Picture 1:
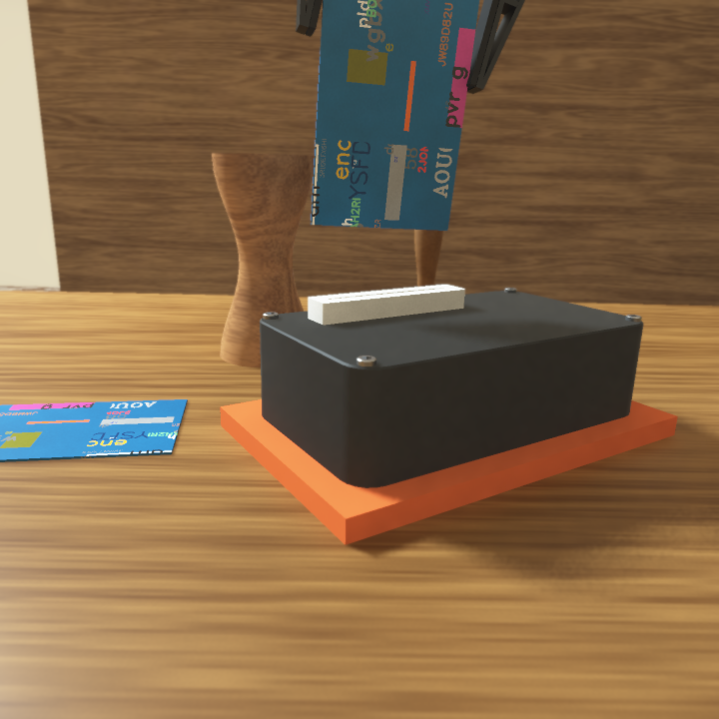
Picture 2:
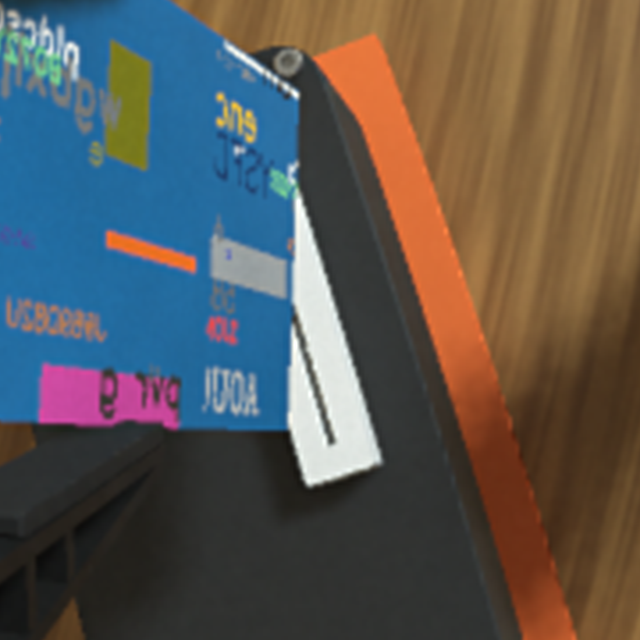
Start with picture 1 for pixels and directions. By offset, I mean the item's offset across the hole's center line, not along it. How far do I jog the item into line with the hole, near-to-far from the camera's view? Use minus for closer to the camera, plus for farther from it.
-5.9 mm

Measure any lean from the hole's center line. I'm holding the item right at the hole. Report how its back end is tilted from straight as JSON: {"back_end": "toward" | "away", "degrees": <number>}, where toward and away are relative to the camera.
{"back_end": "toward", "degrees": 6}

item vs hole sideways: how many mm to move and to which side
4.5 mm, right

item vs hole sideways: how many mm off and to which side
4.5 mm, left

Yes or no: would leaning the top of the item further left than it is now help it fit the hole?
yes

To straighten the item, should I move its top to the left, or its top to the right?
Top to the left

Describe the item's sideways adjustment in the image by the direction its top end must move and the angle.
Left, 4°
